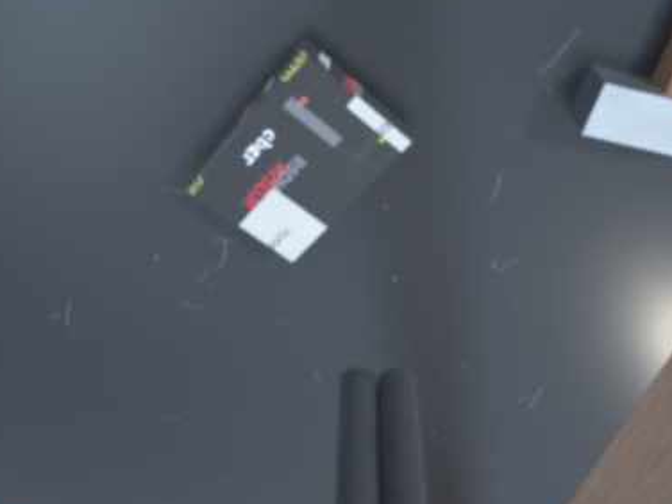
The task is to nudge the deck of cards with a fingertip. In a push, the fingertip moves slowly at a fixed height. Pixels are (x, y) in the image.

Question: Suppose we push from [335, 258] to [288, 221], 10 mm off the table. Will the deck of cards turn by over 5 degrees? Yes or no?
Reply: Yes
